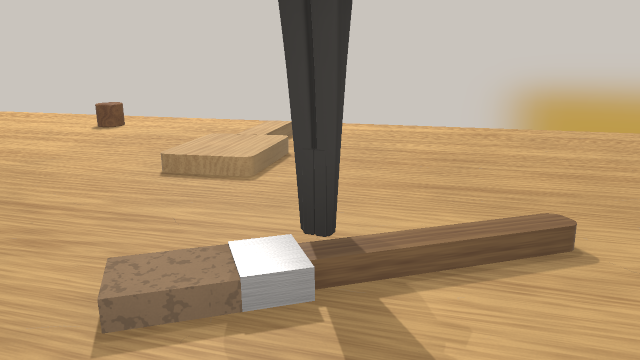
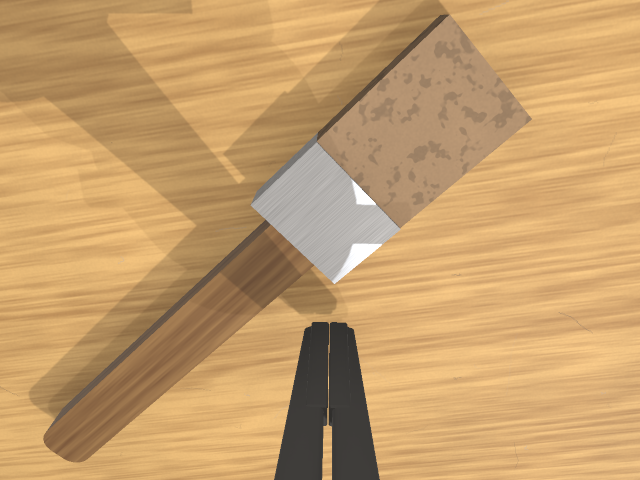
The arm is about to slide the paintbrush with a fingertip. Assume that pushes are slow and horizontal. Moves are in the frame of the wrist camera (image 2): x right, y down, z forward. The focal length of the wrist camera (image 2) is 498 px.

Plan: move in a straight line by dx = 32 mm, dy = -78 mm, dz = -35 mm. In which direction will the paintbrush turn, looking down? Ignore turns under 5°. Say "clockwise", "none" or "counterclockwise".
counterclockwise

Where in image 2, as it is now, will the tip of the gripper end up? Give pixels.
[454, 56]

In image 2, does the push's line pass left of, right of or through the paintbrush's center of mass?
Right of it
